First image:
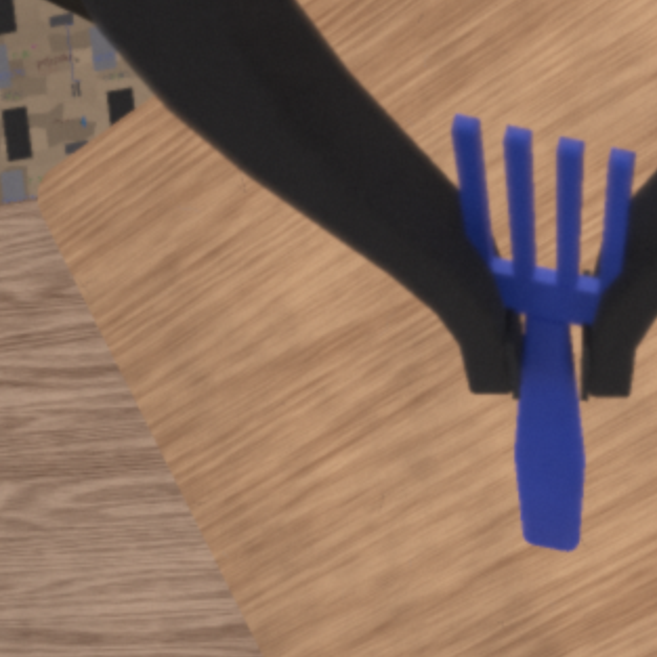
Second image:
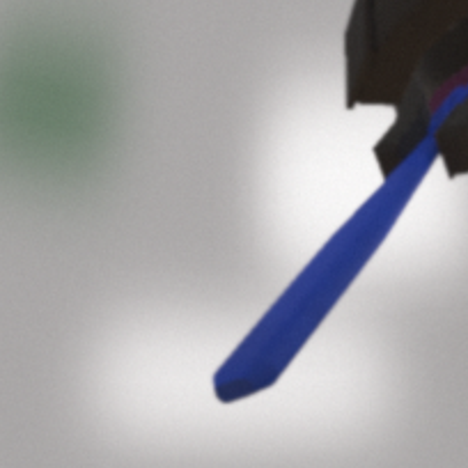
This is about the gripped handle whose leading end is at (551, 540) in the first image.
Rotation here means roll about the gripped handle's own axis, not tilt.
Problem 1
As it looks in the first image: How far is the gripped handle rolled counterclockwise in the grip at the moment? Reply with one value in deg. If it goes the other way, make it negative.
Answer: -11

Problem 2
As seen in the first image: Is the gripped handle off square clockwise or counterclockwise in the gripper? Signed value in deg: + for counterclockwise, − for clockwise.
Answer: -11

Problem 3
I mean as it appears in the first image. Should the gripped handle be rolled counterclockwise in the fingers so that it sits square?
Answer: Yes
